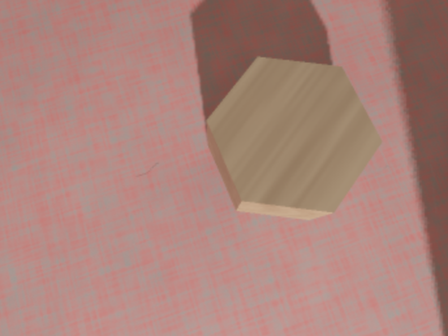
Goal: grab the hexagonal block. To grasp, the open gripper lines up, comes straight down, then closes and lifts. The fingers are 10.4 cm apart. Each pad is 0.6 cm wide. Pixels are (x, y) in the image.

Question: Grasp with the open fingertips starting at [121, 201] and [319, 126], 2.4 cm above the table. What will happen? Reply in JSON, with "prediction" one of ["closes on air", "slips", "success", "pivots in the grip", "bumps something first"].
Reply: {"prediction": "bumps something first"}
